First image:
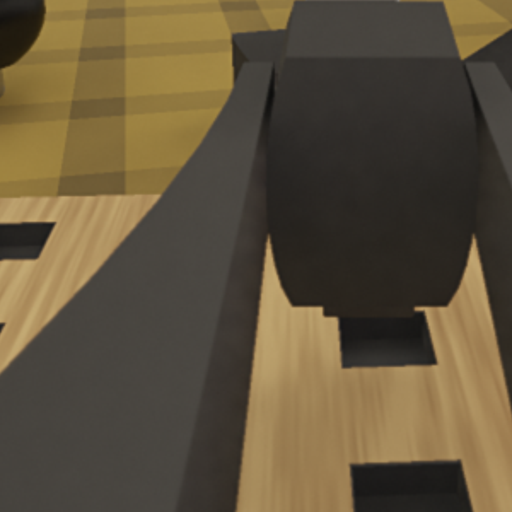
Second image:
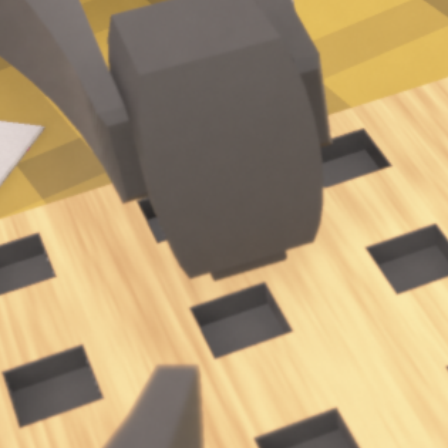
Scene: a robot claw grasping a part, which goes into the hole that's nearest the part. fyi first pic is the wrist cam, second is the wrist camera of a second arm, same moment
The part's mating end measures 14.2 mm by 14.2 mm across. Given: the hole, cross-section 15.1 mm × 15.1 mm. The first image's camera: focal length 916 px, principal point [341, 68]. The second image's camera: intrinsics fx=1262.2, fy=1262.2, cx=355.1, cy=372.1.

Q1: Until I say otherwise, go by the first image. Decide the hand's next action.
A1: Swing the part's upper end 4° to the far side, pivoting on its tip. Roll it 3° counterclockwise, as seen from its upper end. Move the part 3 mm right and 5 mm to the far side. Then guide it straight in.
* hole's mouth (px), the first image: [385, 337]
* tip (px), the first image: [367, 290]
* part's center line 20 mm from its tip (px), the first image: [368, 182]
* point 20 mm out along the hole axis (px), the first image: [387, 233]
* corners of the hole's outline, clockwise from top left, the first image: [338, 313], [423, 311], [435, 364], [343, 367]
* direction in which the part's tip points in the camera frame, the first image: [0.00, 0.92, 0.39]
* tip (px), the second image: [240, 250]
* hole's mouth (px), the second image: [240, 319]
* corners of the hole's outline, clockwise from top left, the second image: [190, 307], [264, 282], [291, 331], [215, 358]
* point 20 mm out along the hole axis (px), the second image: [223, 238]
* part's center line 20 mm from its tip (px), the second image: [221, 159]
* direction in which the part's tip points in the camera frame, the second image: [0.11, 0.74, 0.67]
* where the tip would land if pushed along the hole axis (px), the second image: [250, 299]
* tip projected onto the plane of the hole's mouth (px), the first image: [366, 354]
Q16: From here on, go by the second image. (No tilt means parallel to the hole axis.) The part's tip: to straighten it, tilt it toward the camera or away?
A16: Away, by 4°.
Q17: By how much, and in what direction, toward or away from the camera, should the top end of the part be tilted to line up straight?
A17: 4° toward the camera
